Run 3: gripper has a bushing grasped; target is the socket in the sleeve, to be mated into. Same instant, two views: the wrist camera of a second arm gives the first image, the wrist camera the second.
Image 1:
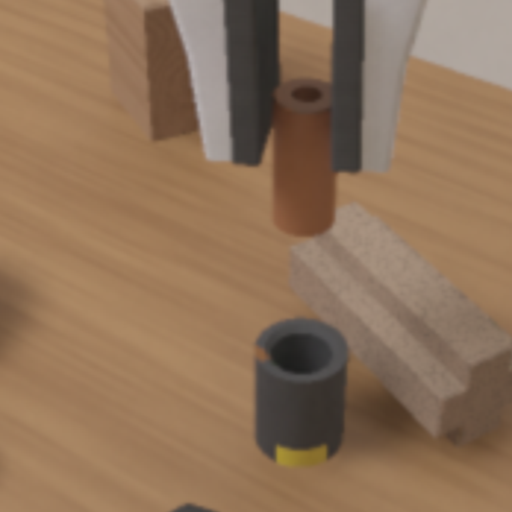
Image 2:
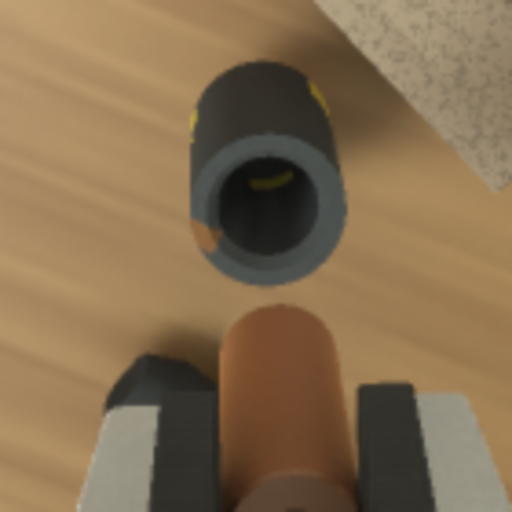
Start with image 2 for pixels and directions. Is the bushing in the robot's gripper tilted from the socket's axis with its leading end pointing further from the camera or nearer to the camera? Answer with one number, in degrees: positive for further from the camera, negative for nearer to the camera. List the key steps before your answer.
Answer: Leading end at (278, 361)
20 mm back along its center line: (288, 477)
If it were straight, that would be at (288, 477)
The difference has a component of 0.1 px further from the camera
At about 10.08 px/mm, that's 0.1 / 10.08 = 0.0 mm
Its back end leans asin(0.0 / 20) = 0° that way
Answer: 0
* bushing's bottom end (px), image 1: (303, 217)
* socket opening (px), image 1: (301, 348)
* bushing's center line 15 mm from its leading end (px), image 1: (305, 156)
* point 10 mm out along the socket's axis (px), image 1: (302, 314)
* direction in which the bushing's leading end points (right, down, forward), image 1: [-0.02, 0.77, 0.63]
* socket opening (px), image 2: (268, 210)
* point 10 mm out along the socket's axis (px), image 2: (271, 246)
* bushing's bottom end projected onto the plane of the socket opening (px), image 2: (265, 210)
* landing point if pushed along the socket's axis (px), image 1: (299, 348)
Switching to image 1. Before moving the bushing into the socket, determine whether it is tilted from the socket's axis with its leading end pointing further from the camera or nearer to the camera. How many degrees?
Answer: 0°
